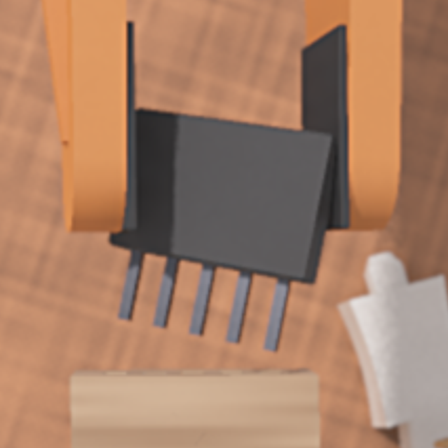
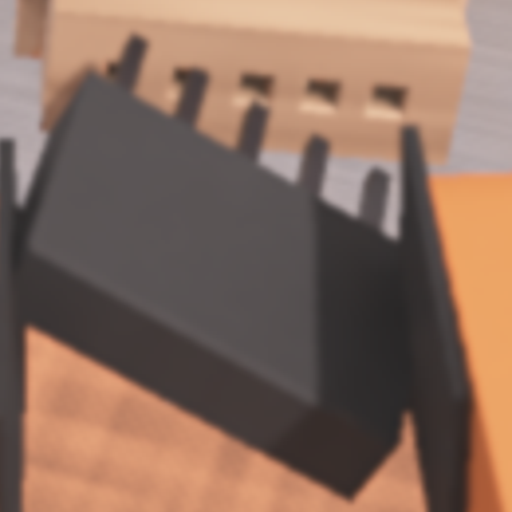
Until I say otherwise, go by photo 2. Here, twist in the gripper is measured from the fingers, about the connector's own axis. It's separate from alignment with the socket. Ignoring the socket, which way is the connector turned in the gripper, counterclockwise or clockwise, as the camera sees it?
It's turned clockwise in the gripper.

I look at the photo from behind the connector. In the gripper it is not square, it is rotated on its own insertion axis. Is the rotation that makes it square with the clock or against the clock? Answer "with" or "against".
against

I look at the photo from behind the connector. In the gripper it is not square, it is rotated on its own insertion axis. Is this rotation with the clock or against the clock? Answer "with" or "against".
with

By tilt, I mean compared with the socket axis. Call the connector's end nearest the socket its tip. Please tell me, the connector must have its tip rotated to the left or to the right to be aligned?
To the left.

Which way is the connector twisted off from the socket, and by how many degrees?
Clockwise, 21°

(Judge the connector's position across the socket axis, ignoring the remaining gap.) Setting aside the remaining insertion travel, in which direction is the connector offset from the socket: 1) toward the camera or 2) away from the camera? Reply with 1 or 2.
1
